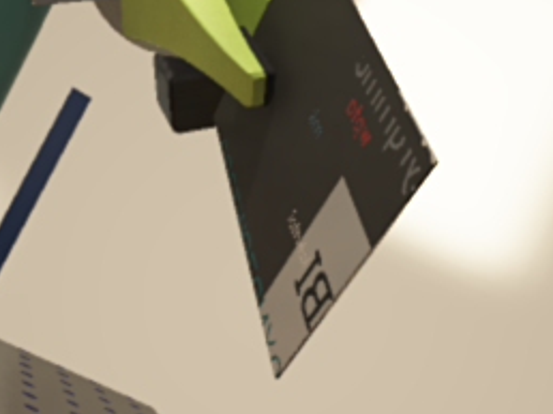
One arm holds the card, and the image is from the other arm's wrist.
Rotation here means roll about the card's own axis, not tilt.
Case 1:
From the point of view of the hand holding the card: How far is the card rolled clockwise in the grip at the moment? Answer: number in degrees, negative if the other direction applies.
-21
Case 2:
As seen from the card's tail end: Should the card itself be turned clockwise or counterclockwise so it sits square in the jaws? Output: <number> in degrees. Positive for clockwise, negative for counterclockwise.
+21
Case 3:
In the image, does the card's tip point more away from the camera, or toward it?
toward
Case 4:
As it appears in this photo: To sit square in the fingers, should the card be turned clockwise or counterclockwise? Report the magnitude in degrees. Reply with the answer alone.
21 degrees counterclockwise
